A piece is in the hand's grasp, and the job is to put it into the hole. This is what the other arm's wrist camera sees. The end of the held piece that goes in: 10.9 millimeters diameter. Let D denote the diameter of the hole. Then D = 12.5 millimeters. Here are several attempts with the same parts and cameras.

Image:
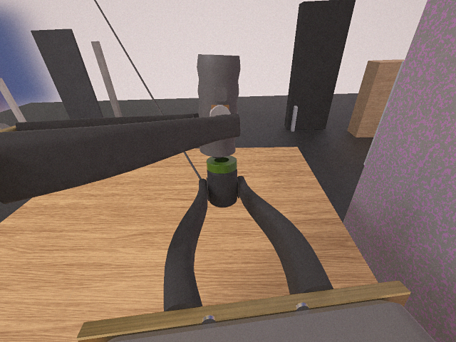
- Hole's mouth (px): x=221, y=159

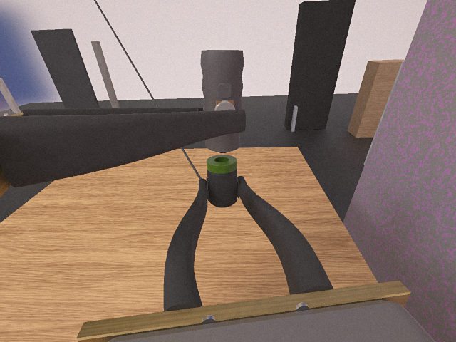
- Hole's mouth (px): x=221, y=159

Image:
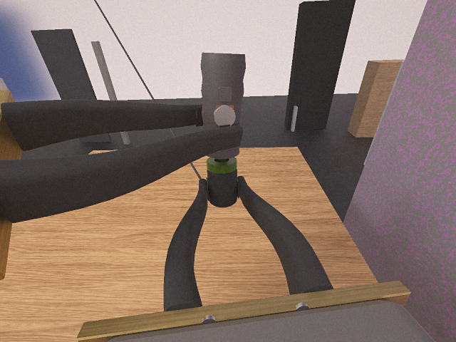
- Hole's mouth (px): x=221, y=159

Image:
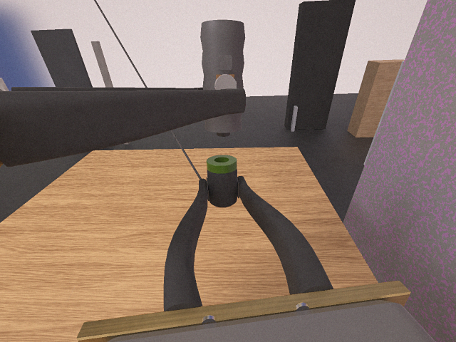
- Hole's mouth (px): x=221, y=159

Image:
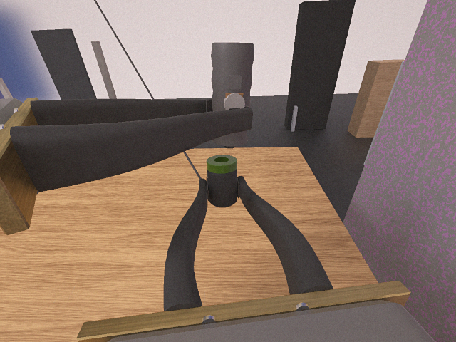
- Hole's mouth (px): x=221, y=159

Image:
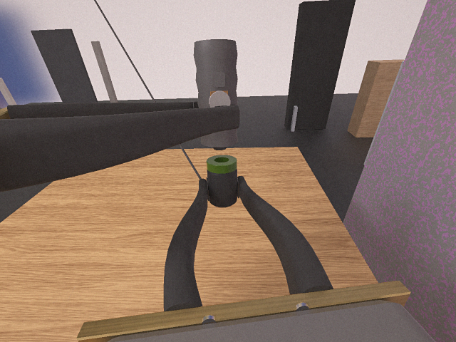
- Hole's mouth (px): x=221, y=159
